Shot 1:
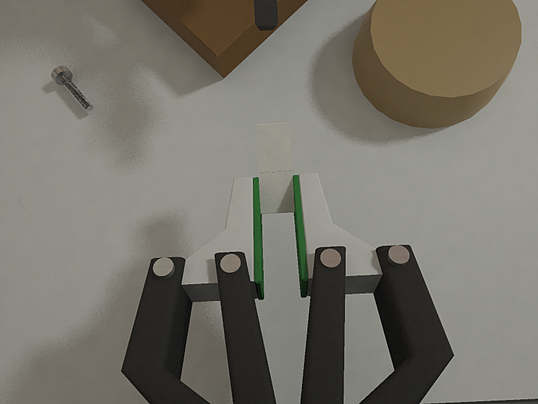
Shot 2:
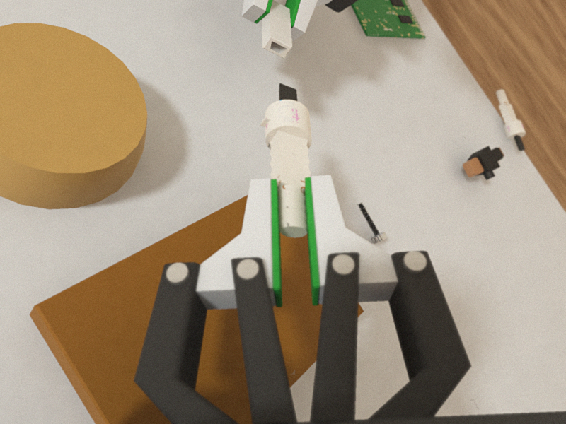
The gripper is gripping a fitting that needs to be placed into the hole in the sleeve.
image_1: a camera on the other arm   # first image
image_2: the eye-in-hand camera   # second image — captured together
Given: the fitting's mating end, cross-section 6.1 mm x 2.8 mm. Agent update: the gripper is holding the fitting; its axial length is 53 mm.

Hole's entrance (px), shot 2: (277, 48)
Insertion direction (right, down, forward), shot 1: [0.06, 1.00, -0.03]
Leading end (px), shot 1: (266, 28)
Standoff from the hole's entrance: 25.1 mm
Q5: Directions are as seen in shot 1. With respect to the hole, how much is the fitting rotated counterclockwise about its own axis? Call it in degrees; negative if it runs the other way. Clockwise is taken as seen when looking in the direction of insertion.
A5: 5
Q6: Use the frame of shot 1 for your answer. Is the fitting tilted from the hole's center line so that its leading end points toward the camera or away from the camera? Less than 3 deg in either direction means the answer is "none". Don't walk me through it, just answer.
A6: none
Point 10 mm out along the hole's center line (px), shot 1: (270, 89)
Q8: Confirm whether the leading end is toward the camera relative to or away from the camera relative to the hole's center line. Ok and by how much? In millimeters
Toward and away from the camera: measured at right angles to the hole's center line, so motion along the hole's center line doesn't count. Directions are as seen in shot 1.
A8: Toward, 3.8 mm
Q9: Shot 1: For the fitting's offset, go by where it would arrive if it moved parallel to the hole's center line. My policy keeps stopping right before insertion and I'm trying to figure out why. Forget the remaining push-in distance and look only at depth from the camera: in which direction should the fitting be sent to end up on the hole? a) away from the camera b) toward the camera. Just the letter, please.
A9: a
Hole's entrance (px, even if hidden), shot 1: (272, 125)
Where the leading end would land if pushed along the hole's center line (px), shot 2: (283, 40)
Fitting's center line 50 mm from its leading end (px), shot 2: (293, 223)
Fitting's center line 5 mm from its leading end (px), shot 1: (265, 9)
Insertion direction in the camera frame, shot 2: [-0.03, -0.84, 0.54]
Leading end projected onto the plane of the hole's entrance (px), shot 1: (271, 122)
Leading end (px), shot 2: (286, 88)
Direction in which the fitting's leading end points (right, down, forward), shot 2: [-0.03, -0.84, 0.54]
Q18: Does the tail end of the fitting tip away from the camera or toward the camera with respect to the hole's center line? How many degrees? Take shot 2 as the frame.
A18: 0 deg
